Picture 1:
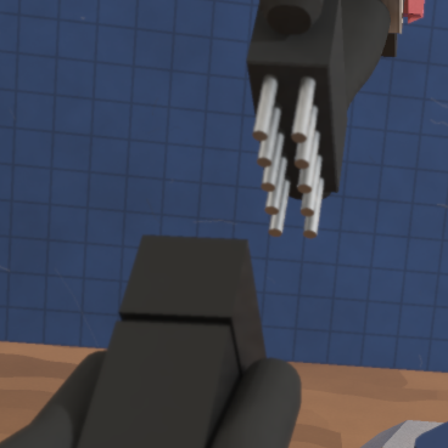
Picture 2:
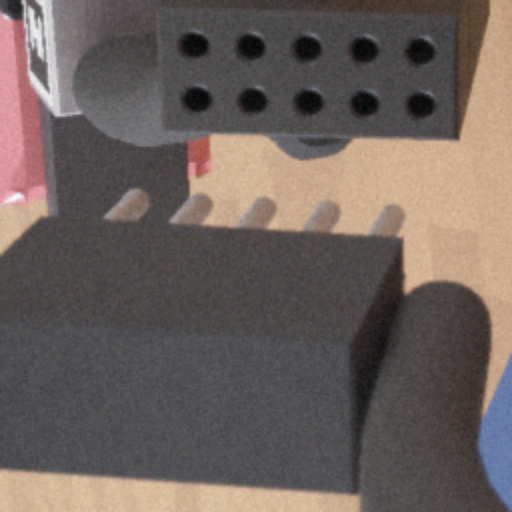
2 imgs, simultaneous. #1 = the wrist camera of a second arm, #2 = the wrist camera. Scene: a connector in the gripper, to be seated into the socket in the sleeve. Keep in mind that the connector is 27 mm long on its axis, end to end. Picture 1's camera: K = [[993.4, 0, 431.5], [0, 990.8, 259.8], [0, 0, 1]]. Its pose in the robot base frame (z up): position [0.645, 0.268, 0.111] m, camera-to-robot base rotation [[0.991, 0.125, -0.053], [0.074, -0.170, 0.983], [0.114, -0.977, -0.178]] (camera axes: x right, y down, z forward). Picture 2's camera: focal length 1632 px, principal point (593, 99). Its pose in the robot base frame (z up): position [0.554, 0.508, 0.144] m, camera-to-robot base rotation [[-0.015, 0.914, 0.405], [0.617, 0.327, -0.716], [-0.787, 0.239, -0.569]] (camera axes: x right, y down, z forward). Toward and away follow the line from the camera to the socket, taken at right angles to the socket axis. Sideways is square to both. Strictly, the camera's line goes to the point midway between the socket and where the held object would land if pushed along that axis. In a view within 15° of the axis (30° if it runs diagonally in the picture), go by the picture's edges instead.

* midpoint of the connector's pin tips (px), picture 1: (286, 188)
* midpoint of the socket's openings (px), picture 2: (308, 76)
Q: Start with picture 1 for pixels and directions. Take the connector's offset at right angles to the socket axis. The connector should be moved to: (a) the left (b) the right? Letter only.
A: a
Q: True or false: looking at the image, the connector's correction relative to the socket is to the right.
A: False
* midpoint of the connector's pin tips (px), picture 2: (265, 238)
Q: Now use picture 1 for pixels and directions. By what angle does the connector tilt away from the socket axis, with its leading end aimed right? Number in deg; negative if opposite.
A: 1
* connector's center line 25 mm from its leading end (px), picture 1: (306, 65)
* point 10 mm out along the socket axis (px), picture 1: (225, 249)
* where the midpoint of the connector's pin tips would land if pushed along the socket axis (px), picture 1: (263, 312)
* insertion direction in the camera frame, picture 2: [0.00, -0.31, 0.95]
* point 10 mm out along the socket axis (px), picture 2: (288, 112)
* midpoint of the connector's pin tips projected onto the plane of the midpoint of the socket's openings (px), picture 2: (312, 143)
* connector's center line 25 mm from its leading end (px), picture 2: (158, 392)
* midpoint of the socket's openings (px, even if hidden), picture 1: (211, 309)
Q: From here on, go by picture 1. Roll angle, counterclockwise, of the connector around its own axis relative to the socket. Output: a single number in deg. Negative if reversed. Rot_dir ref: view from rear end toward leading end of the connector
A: 0
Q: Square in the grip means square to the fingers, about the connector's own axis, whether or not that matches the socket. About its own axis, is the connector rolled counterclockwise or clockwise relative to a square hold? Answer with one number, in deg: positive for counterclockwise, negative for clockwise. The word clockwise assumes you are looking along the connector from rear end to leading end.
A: 0
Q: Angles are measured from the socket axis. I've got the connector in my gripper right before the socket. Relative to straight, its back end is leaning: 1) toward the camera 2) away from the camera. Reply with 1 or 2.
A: 1
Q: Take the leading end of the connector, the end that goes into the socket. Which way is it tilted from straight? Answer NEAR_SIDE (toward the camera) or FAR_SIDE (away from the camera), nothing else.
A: FAR_SIDE
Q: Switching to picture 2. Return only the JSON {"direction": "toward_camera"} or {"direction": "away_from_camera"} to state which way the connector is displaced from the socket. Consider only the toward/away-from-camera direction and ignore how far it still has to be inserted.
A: {"direction": "away_from_camera"}
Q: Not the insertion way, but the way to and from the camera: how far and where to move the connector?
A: 6 mm closer to the camera
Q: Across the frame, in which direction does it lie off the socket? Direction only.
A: right
